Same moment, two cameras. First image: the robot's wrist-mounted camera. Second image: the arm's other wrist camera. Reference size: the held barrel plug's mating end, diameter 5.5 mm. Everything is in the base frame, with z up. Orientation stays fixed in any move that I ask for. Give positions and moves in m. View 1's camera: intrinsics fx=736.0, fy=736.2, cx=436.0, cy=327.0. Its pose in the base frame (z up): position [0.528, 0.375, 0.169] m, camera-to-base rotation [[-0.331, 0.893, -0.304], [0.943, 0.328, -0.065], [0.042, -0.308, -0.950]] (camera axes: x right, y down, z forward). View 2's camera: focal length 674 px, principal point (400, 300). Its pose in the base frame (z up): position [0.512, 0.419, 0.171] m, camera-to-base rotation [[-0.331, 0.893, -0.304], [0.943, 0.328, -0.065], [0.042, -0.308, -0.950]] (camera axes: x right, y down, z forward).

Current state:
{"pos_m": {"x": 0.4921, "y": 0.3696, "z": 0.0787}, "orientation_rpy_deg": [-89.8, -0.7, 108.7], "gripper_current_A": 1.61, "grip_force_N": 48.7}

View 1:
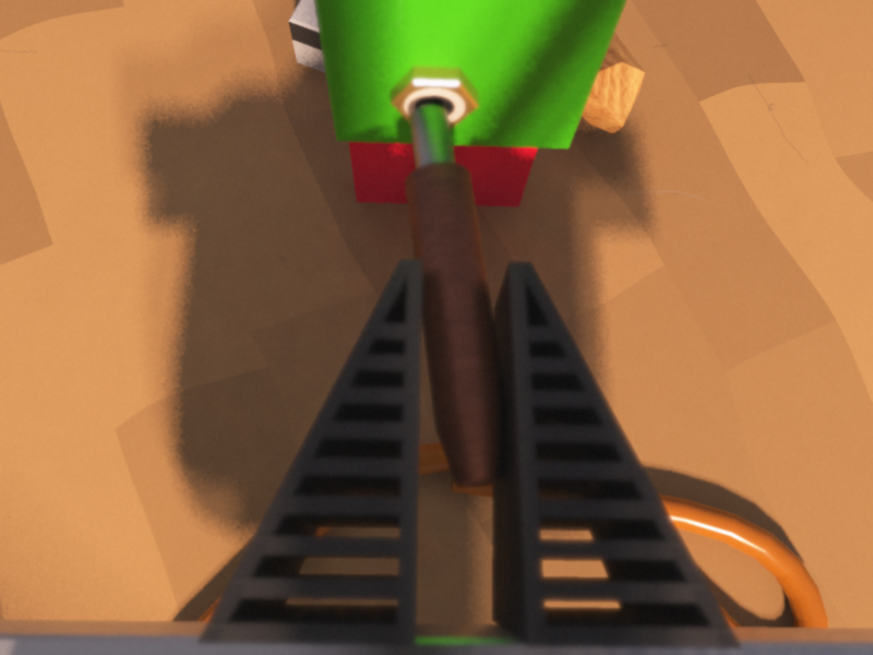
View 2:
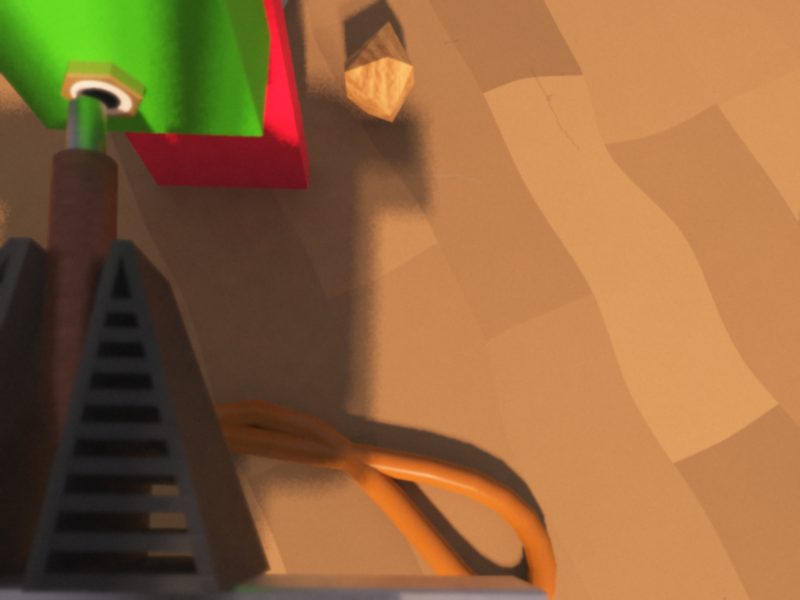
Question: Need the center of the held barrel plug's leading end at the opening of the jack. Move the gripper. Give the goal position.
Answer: {"x": 0.4895, "y": 0.3698, "z": 0.0766}
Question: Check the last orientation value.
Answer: [-89.8, -0.7, 108.7]
